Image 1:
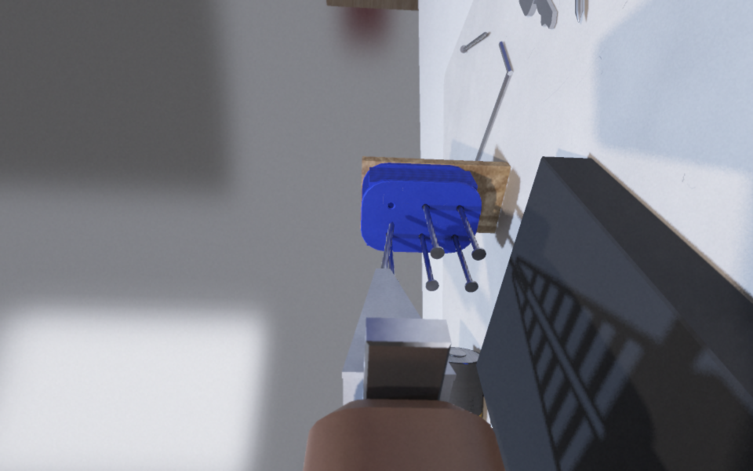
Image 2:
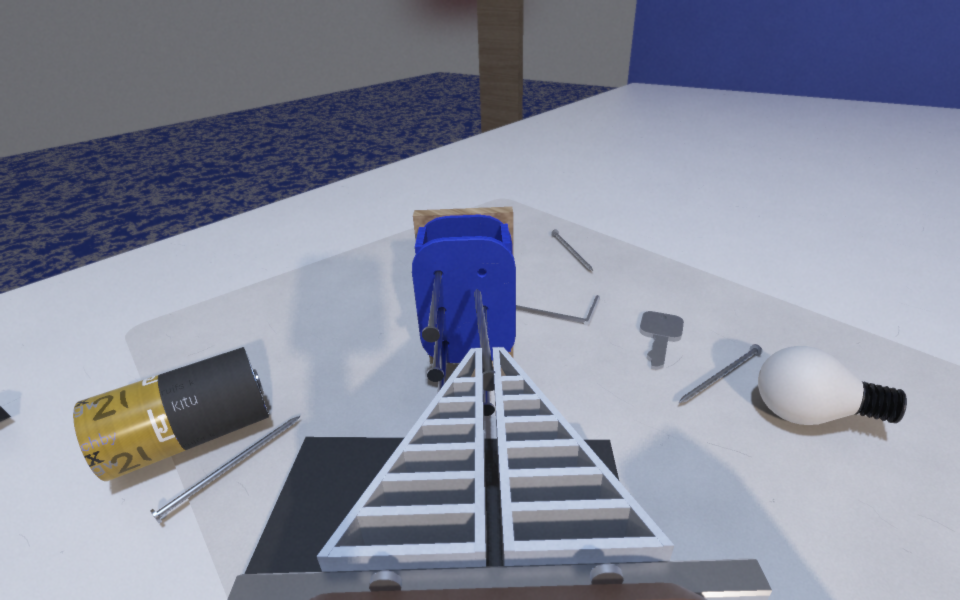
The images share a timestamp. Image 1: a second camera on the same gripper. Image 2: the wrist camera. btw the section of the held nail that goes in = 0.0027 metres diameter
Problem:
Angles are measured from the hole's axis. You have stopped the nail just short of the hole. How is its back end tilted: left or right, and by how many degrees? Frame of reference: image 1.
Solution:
Left, 6.9°

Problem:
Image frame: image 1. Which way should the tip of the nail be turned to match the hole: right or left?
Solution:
Left

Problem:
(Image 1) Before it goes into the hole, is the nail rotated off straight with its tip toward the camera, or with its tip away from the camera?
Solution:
It's rotated with its tip away from the camera.

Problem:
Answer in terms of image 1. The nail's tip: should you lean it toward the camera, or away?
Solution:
toward

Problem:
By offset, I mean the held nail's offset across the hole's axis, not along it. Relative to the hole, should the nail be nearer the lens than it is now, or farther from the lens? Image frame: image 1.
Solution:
Nearer

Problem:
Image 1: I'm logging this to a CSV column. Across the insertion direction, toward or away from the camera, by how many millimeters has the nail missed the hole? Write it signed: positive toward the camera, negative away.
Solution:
-2.1
